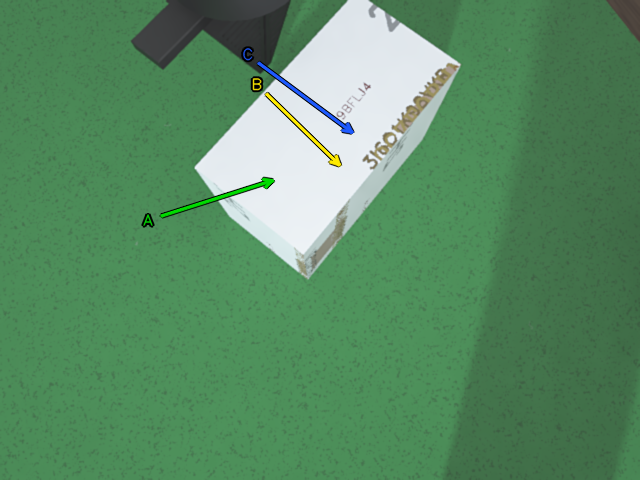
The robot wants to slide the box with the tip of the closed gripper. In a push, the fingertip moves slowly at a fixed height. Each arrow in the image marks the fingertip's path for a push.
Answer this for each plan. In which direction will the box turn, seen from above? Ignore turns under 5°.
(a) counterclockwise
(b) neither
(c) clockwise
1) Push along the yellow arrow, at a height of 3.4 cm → b
